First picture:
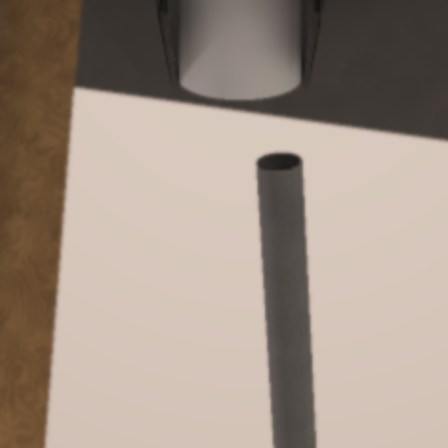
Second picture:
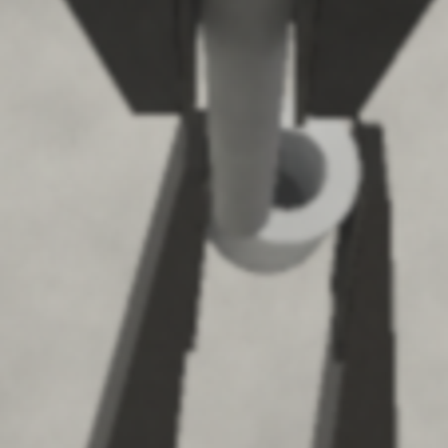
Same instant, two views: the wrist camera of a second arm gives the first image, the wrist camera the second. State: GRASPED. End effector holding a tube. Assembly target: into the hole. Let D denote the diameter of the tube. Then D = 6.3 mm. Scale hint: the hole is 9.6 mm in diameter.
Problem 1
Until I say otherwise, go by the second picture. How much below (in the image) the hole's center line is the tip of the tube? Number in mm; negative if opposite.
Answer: 6

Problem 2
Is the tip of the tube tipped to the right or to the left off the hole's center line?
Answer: right

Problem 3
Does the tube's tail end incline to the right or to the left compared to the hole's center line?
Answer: left

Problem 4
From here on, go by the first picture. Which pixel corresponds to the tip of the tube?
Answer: (279, 161)

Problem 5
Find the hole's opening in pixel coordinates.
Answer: (240, 77)

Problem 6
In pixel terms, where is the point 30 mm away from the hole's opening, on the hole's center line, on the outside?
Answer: (240, 273)

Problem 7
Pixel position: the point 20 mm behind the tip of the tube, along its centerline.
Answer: (286, 294)

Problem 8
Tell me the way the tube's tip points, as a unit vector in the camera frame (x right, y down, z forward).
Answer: [-0.05, -0.96, -0.26]

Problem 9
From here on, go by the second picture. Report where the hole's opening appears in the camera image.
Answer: (286, 169)

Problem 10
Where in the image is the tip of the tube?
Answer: (242, 210)

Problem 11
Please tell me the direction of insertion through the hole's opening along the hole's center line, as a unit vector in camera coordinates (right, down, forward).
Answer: [-0.09, 0.25, 0.96]

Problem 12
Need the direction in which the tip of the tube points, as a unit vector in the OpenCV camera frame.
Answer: [-0.02, 0.25, 0.97]

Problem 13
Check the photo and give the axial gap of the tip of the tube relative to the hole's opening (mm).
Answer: 10

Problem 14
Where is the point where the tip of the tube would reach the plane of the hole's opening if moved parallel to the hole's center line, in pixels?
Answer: (237, 221)

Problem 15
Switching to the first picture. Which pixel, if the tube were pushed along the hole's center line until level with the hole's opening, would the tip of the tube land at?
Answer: (280, 94)
